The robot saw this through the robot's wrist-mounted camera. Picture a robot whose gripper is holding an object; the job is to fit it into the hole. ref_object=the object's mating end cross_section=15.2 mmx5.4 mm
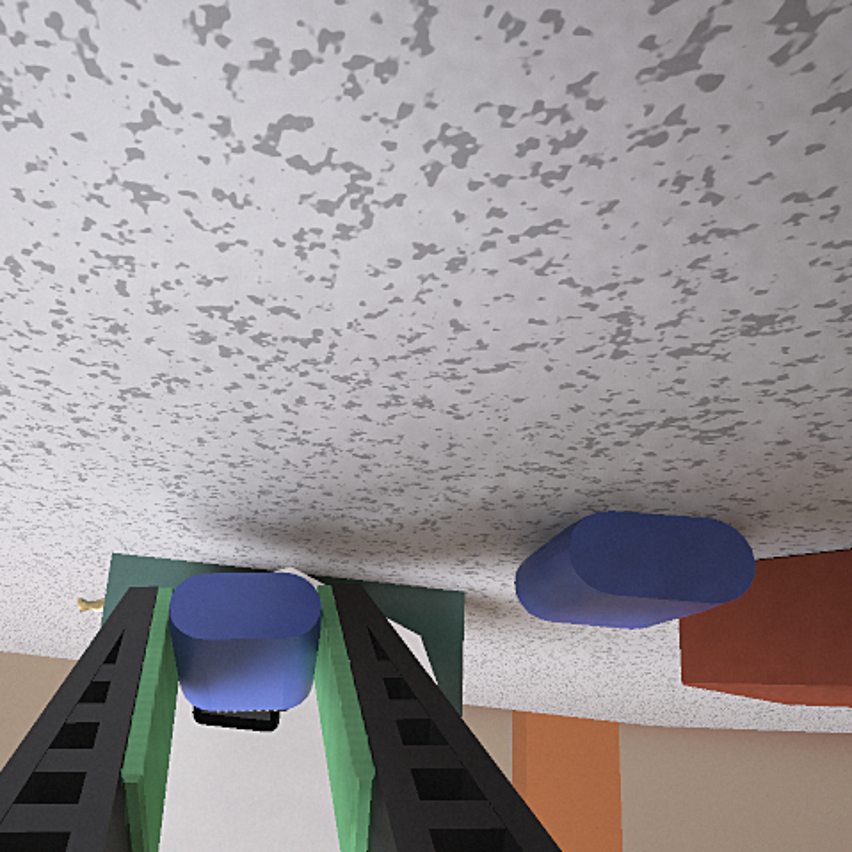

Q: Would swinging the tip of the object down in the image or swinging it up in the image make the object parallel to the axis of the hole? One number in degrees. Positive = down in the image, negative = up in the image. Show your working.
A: Tip at (246,696)
20 mm back along its center line: (245,638)
If it were straight, that would be at (251,694)
The difference has a component of 56.3 px up in the image
At about 7.31 px/mm, that's 56.3 / 7.31 = 7.7 mm
Its tail end leans asin(7.7 / 20) = 23° that way, so its tip points down in the image
Final answer: -23
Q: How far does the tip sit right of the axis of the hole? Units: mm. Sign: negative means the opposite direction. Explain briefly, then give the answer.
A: Tip at (246,696), hole at (236,712)
Gap along the axis ≈ 10.9 mm
Pushed straight in, it lands at (244,697)
Its miss has a component of 8.3 px right
Scale that way ≈ 5.62 px/mm
Offset = 8.3 / 5.62 = 1.5 mm
Final answer: 1.5
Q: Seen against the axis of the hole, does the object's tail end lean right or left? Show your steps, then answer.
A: Tip at (246,696)
20 mm back along its center line: (245,638)
If it were straight, that would be at (251,694)
The difference has a component of 4.8 px left
At about 7.16 px/mm, that's 4.8 / 7.16 = 0.7 mm
Its tail end leans asin(0.7 / 20) = 2° that way, so its tip points right
Final answer: left
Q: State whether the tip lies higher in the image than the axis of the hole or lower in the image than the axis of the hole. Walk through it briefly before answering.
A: Tip at (246,696), hole at (236,712)
Gap along the axis ≈ 10.9 mm
Pushed straight in, it lands at (244,697)
Its miss has a component of 14.1 px up in the image
Scale that way ≈ 5.83 px/mm
Offset = 14.1 / 5.83 = 2.4 mm
Final answer: higher
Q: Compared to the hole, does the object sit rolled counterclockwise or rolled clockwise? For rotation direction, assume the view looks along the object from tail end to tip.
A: counterclockwise
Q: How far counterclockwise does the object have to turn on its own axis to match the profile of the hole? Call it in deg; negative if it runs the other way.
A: -7
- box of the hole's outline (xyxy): [191, 690, 281, 733]
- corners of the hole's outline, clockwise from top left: (195,690), (281,700), (278,733), (191,723)
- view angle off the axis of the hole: 1 degree
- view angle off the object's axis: 24 degrees
